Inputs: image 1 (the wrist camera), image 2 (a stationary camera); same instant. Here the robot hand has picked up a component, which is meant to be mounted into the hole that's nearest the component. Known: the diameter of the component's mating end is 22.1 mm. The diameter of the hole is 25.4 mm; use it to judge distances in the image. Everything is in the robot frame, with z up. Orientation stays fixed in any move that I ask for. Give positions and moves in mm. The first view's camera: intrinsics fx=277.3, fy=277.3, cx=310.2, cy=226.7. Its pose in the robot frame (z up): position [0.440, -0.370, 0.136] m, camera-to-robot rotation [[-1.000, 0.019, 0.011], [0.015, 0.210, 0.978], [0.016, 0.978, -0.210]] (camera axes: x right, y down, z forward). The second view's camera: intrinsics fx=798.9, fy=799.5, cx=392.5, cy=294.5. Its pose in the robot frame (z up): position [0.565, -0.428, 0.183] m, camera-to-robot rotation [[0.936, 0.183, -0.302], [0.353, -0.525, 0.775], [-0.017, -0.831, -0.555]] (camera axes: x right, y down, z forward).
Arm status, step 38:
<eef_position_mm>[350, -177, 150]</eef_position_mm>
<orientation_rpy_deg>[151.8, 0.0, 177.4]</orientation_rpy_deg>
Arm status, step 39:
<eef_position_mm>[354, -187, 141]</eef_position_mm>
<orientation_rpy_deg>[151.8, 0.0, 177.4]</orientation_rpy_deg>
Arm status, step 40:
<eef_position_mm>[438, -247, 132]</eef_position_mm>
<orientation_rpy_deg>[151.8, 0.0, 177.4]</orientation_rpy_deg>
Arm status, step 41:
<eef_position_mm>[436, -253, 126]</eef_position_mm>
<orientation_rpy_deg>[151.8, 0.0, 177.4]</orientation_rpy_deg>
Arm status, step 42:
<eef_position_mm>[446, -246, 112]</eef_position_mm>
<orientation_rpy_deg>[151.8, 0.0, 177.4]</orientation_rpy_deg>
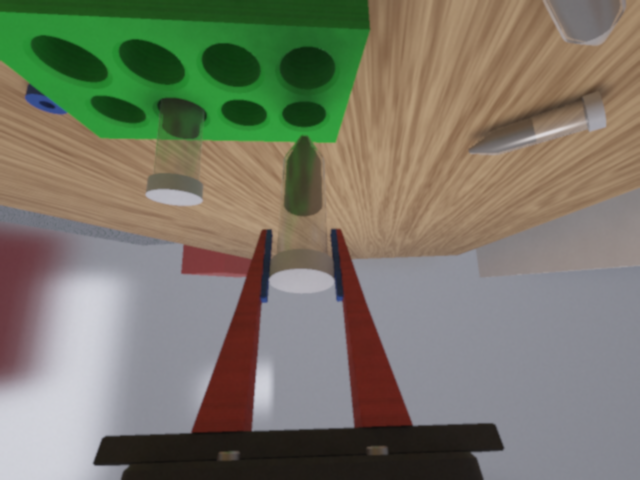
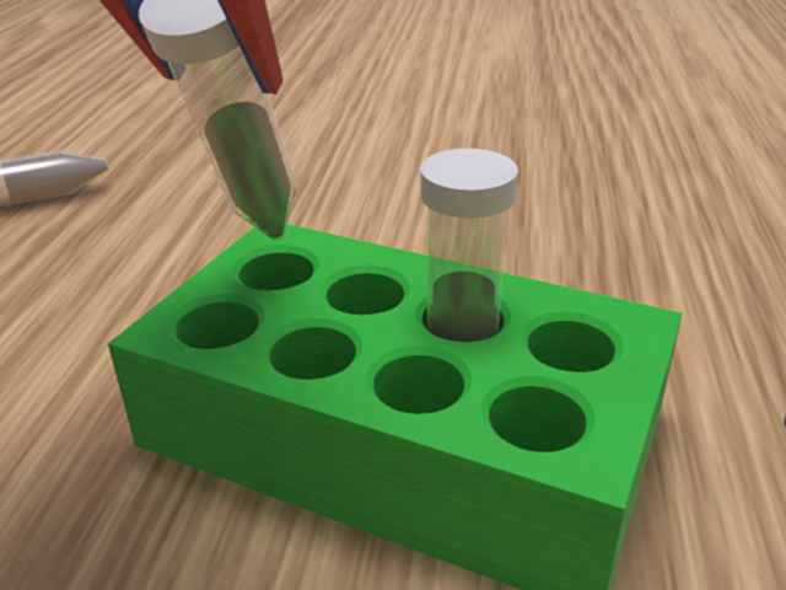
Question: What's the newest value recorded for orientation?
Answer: [151.8, 0.0, 177.4]
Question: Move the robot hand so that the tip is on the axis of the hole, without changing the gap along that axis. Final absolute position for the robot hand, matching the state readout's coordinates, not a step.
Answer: [446, -249, 112]
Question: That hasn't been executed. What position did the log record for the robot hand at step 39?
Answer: [354, -187, 141]
